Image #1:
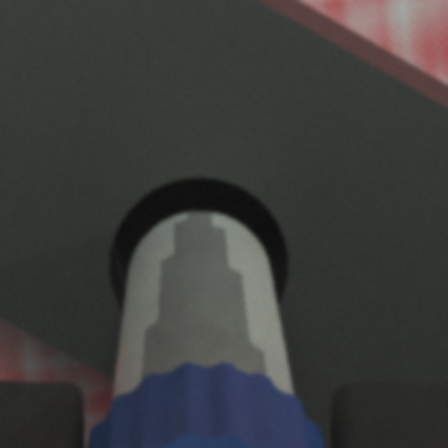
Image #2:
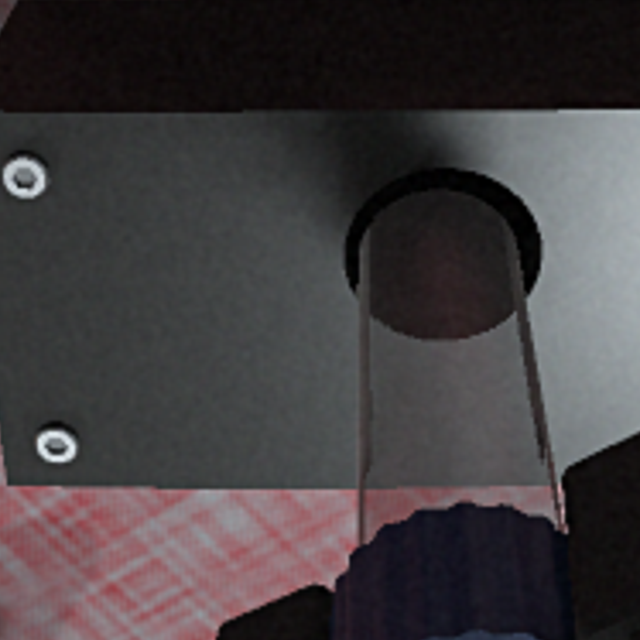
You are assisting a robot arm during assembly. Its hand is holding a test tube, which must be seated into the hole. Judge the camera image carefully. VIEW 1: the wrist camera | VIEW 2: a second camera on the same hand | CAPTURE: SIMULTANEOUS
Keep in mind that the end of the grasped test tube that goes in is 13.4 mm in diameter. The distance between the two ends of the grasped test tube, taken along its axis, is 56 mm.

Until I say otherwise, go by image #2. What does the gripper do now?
It's lined up and straight, so slide it straight in.

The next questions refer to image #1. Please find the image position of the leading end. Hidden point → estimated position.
[199, 278]

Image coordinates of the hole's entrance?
[199, 265]

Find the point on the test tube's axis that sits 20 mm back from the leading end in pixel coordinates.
[201, 353]

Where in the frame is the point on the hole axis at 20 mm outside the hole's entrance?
[200, 338]

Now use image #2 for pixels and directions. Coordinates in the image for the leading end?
[438, 255]

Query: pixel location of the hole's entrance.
[443, 257]

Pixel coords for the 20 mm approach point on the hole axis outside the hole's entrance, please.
[455, 387]

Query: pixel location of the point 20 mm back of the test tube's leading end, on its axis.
[448, 387]

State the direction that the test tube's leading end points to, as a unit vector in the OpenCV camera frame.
[-0.07, -0.37, 0.93]

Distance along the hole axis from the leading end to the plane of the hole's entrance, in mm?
1.1 mm

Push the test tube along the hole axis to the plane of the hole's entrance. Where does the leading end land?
[437, 248]

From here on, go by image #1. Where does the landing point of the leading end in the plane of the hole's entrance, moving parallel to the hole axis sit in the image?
[199, 275]
